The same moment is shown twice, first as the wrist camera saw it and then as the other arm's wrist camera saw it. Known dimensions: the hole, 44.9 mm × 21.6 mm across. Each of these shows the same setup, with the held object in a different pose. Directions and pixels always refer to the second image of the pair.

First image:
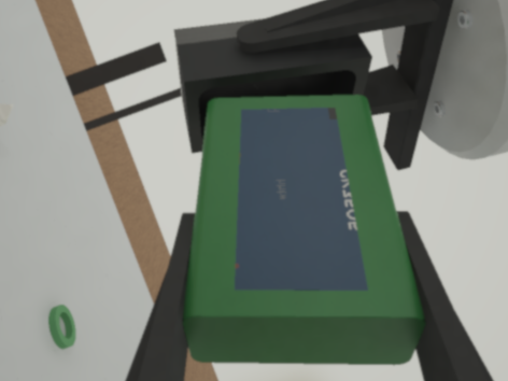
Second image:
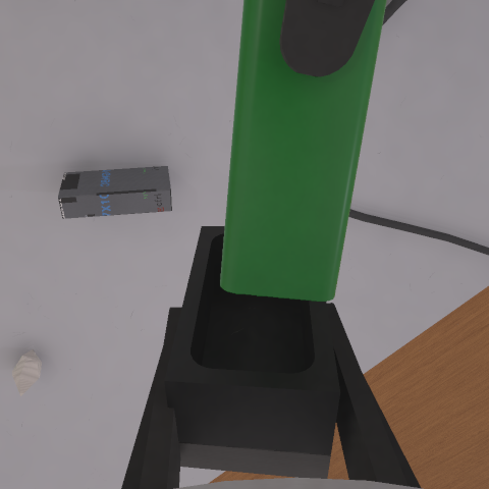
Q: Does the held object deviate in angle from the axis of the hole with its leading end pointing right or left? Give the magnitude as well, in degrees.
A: Left, 5°
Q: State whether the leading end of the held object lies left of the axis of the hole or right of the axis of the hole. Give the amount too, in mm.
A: Right, 3 mm
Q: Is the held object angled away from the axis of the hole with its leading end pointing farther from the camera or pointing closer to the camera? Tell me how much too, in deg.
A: Closer, 13°
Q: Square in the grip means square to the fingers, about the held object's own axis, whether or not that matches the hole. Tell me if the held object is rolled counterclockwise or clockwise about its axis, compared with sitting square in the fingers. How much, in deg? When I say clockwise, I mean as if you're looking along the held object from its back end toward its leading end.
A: 0°
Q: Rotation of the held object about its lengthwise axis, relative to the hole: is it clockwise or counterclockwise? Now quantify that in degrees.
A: Counterclockwise, 2°
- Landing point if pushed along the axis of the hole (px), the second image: (269, 289)
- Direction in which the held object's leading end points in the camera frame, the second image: [-0.06, 0.94, 0.34]

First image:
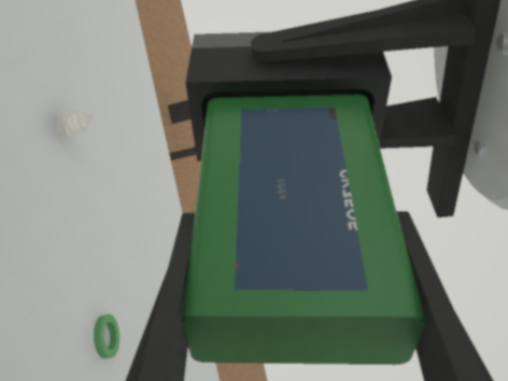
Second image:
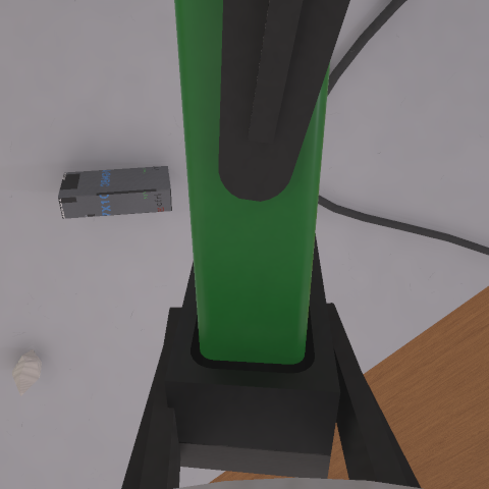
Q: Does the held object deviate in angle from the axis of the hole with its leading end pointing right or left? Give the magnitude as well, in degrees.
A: 0°
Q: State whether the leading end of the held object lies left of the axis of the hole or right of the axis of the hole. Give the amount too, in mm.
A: 0 mm
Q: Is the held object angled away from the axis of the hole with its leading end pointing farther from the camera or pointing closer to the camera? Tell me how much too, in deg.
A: 0°
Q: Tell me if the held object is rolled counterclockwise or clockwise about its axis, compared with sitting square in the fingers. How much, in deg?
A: 0°
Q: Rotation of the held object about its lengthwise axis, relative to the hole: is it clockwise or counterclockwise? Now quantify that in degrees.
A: 0°
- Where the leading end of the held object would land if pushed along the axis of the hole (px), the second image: (254, 289)
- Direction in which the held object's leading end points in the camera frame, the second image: [0.06, 0.85, 0.53]

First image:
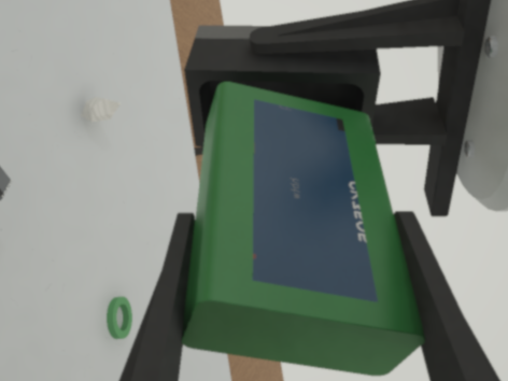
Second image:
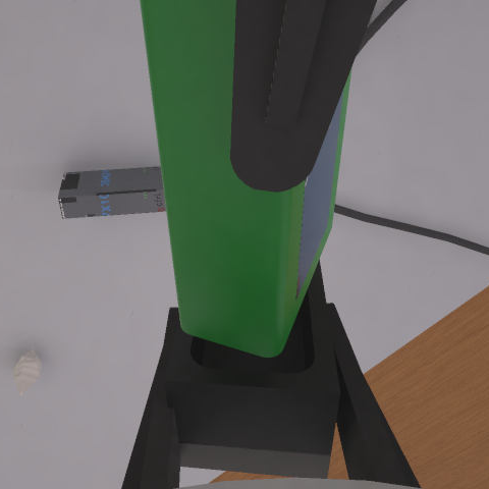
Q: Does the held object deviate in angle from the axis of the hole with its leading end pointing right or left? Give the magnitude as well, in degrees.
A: 0°
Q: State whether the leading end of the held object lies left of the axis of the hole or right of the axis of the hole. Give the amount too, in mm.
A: Right, 2 mm
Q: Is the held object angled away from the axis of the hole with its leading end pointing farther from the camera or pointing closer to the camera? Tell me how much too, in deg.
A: Farther, 5°
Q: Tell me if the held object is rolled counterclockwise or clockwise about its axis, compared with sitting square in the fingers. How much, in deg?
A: Clockwise, 18°
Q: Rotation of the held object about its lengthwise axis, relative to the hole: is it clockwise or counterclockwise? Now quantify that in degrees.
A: Clockwise, 18°
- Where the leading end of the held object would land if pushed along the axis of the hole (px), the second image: (263, 295)
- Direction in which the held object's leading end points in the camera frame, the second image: [0.08, 0.80, 0.60]
